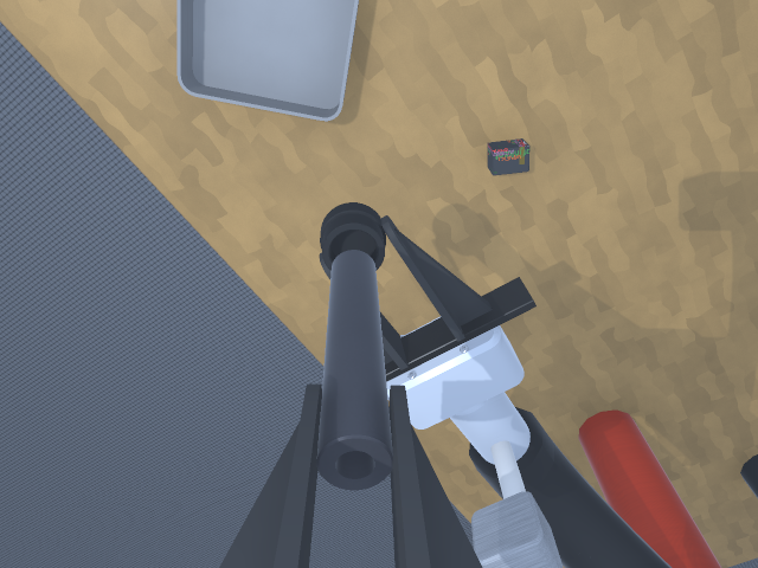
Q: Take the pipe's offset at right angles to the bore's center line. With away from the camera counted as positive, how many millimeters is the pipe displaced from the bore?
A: -1.7 mm
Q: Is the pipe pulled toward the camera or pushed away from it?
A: pulled
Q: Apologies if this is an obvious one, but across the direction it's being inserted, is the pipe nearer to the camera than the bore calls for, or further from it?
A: nearer
